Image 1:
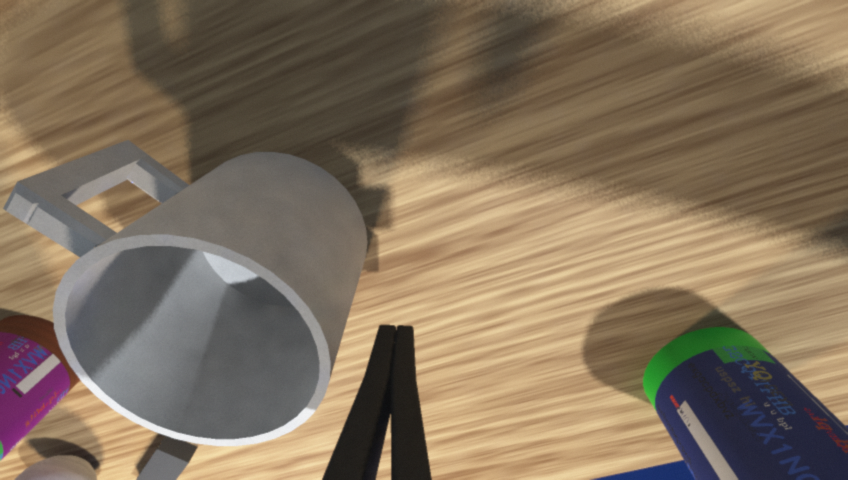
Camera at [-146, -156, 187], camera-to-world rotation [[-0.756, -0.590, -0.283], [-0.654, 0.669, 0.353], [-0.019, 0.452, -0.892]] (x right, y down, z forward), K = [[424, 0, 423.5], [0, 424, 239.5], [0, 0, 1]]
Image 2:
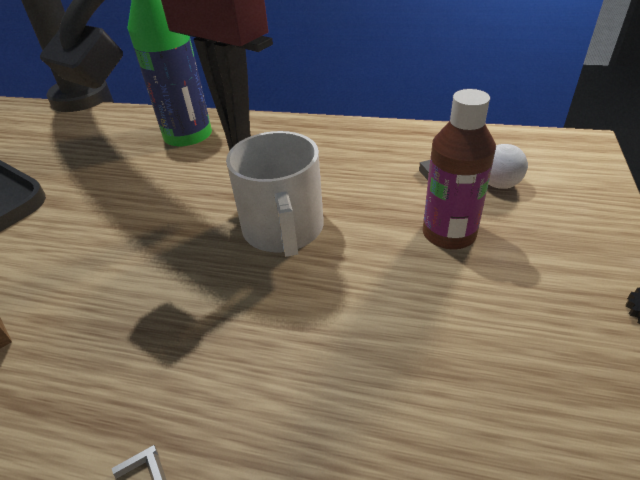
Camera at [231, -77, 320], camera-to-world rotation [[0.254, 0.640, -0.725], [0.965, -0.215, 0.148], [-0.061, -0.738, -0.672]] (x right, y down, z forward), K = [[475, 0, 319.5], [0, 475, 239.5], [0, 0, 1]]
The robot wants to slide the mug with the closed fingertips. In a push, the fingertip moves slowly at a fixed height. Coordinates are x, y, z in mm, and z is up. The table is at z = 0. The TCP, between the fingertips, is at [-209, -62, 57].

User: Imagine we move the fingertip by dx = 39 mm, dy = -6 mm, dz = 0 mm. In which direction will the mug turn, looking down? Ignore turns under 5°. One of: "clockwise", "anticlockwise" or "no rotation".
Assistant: anticlockwise
